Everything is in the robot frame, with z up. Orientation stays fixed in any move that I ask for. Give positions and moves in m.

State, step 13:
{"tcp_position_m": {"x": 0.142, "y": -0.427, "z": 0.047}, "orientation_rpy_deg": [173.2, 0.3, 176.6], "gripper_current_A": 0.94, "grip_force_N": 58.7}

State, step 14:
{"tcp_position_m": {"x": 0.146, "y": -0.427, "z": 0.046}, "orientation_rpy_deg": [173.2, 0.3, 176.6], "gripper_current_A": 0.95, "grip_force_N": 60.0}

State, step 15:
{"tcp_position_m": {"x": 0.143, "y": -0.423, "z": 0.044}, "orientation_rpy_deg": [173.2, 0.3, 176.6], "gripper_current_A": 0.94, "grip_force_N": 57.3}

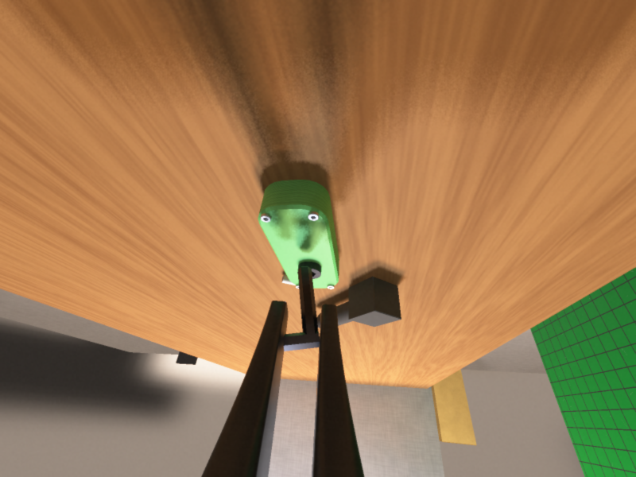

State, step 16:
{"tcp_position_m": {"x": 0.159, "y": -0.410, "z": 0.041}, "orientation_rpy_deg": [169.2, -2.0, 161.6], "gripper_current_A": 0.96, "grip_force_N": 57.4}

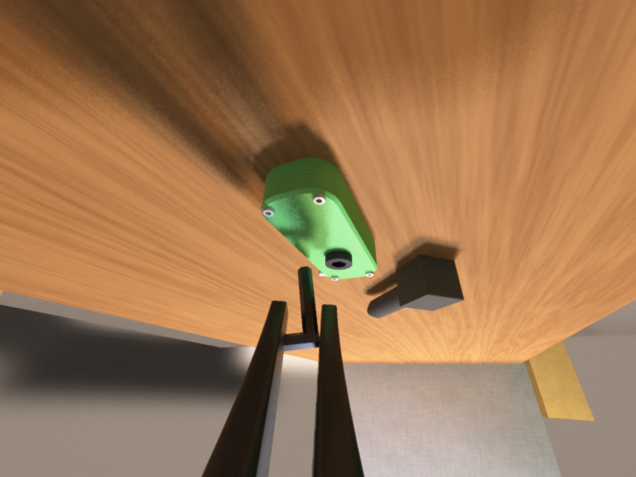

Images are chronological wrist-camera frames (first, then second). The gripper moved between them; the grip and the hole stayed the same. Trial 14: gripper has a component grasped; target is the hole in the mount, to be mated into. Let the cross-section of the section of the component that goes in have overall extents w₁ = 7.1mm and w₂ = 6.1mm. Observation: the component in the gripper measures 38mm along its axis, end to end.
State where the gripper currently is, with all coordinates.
{"x": 0.159, "y": -0.410, "z": 0.041}
